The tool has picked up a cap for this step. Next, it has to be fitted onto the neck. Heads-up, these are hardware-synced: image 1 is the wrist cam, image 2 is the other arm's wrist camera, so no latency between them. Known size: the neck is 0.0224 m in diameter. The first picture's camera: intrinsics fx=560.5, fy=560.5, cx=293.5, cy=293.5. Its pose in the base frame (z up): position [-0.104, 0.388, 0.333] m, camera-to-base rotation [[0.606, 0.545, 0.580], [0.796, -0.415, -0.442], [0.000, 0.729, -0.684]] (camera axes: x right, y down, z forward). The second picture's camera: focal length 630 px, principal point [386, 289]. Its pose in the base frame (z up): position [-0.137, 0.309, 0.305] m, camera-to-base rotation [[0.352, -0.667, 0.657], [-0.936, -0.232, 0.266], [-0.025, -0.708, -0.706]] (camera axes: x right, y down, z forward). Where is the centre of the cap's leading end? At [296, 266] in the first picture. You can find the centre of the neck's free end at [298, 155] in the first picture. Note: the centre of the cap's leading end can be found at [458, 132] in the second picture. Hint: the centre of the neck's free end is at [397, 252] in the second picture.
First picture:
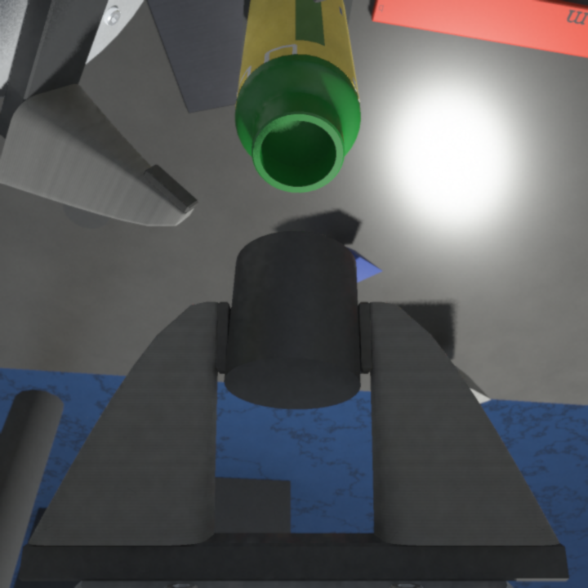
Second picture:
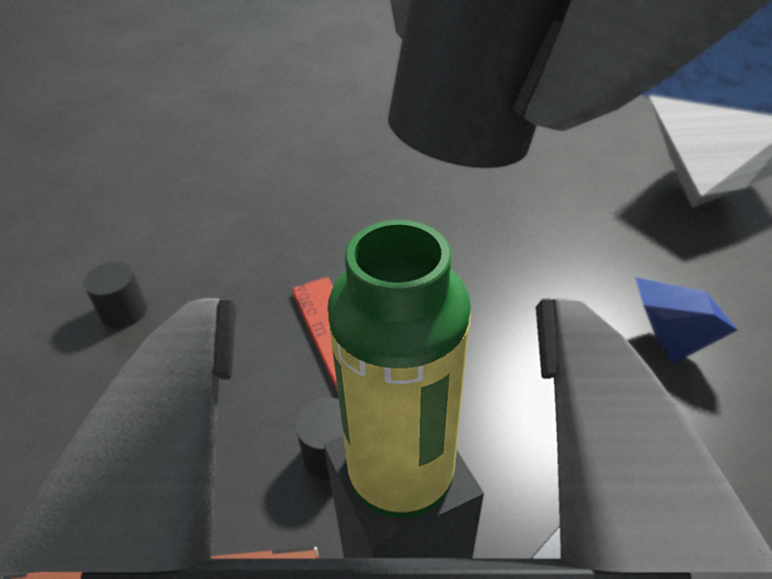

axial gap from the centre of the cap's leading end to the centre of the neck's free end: 24.0 mm
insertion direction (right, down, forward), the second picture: [0.02, 0.71, 0.71]

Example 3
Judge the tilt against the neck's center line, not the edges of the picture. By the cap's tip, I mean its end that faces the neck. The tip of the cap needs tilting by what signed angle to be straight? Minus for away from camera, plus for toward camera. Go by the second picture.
-5.7°

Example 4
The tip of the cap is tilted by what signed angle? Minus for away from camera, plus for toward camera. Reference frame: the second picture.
+5.7°

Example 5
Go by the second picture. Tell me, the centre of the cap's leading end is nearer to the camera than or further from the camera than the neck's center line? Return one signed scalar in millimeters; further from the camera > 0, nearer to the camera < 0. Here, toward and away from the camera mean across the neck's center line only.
+7.6
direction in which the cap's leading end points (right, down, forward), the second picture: [-0.17, 0.76, 0.63]
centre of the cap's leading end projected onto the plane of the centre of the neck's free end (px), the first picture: [295, 201]
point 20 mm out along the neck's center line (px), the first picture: [298, 207]
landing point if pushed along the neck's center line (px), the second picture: [452, 230]
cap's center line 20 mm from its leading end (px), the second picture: [486, 24]
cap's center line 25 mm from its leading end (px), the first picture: [292, 368]

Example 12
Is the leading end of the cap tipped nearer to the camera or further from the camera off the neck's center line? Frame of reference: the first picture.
nearer

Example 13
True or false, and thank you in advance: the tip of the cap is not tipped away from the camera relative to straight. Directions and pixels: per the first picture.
True
